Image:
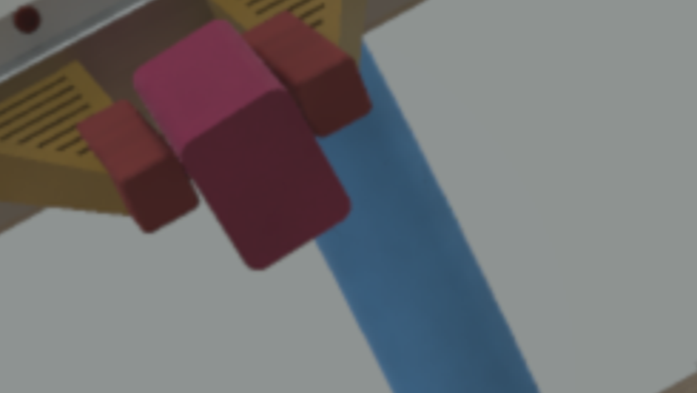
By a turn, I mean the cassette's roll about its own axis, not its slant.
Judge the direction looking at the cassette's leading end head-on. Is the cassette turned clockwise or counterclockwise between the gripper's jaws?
counterclockwise
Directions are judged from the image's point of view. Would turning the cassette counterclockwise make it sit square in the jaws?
no
